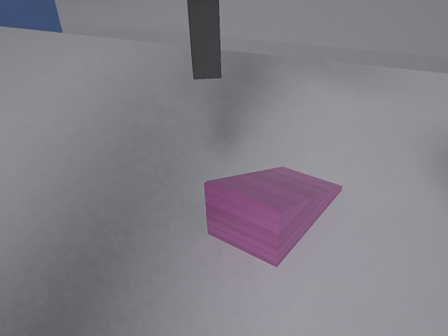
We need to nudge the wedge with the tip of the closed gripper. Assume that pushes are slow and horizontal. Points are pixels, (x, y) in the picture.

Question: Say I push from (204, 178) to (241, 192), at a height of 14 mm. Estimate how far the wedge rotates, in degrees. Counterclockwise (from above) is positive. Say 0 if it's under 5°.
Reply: 16
